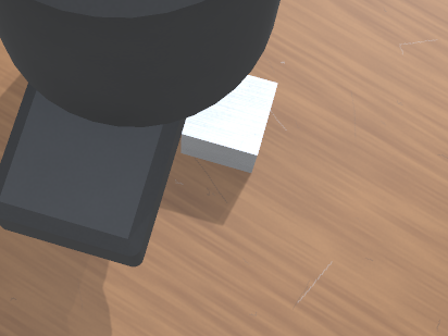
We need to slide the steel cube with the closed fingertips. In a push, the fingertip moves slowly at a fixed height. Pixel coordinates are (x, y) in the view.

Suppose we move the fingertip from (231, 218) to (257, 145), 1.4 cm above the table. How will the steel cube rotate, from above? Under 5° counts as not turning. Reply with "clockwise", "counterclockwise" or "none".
counterclockwise
